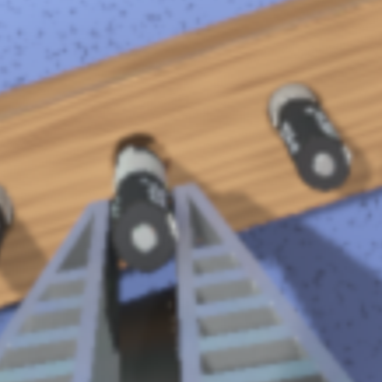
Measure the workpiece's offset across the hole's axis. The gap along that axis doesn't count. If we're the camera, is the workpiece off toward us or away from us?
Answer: toward us

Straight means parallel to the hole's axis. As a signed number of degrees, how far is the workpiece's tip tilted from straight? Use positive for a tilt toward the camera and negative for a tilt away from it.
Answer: -10°

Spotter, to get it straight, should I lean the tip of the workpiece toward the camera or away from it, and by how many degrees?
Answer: Toward the camera, 10°
